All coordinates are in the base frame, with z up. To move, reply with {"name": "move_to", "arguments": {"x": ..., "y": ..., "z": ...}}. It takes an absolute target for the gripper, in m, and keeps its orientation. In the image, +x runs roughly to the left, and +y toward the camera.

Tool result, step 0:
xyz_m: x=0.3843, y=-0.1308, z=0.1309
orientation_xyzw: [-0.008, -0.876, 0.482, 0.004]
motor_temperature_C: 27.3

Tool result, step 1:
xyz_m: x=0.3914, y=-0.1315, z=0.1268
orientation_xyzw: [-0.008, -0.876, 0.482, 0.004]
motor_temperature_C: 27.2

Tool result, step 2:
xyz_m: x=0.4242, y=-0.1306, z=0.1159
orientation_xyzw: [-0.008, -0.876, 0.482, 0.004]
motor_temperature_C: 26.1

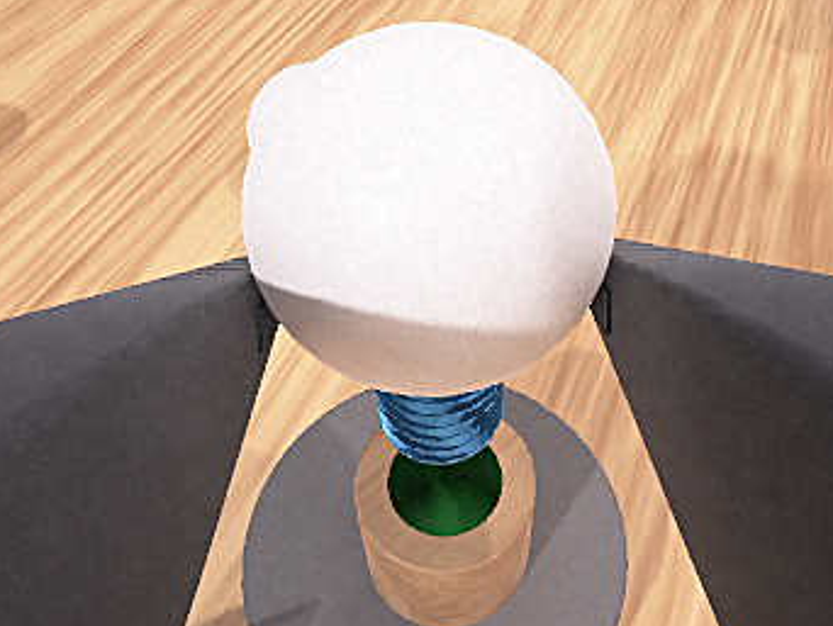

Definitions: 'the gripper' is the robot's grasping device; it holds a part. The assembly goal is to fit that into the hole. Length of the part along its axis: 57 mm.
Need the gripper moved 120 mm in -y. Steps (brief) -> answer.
Now at x=0.4242, y=-0.1306, z=0.1159
Move by x=0.0000, y=-0.1200, z=0.0000
x: 0.4242 + 0.0000 = 0.4242
y: -0.1306 - 0.1200 = -0.2506
z: 0.1159 + 0.0000 = 0.1159
=> {"name": "move_to", "arguments": {"x": 0.4242, "y": -0.2506, "z": 0.1159}}
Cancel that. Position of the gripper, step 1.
x=0.3914, y=-0.1315, z=0.1268
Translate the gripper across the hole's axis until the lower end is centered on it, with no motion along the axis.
{"name": "move_to", "arguments": {"x": 0.4240, "y": -0.1305, "z": 0.1159}}
